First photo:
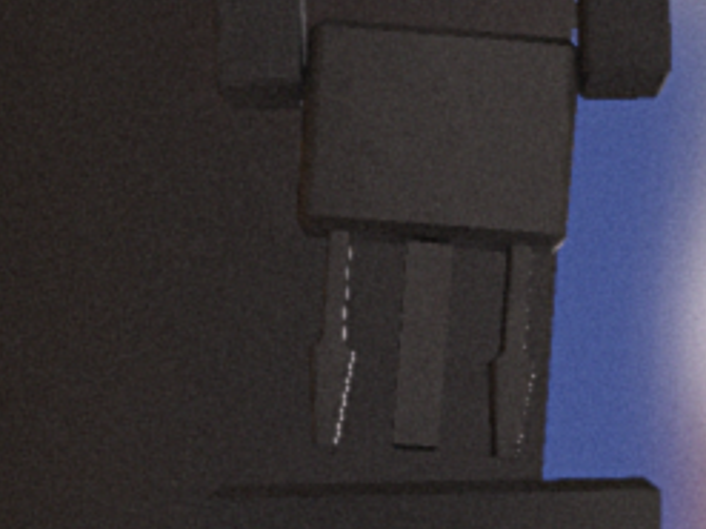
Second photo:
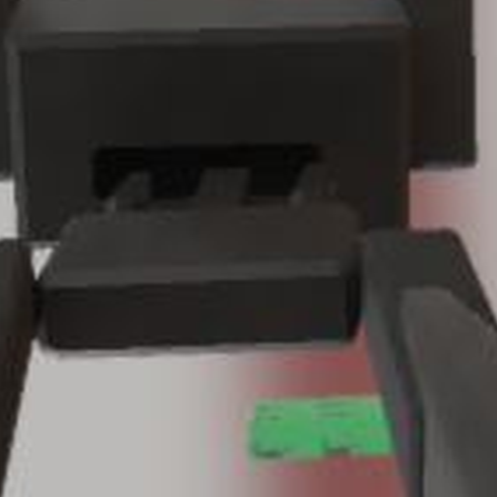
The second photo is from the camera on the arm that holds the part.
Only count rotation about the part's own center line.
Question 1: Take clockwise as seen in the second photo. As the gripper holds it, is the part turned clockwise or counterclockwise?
counterclockwise
